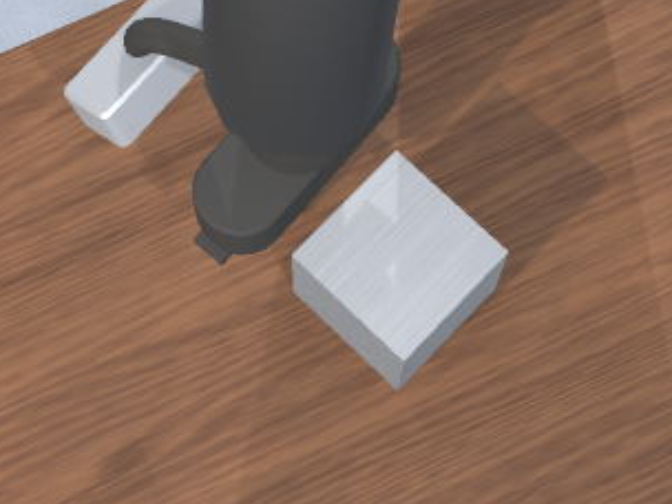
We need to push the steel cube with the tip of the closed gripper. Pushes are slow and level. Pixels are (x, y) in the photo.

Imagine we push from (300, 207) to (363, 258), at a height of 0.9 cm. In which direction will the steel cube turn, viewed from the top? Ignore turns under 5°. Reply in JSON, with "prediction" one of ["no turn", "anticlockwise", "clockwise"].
{"prediction": "no turn"}
